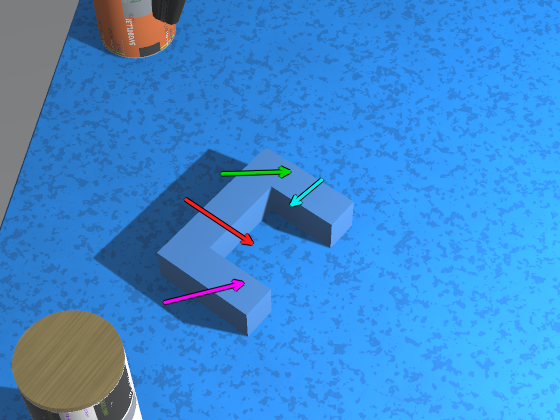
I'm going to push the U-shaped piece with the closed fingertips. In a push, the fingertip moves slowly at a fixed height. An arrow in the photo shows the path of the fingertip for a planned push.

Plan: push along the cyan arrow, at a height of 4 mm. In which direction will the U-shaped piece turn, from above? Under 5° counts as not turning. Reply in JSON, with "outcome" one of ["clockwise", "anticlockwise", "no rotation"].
{"outcome": "no rotation"}
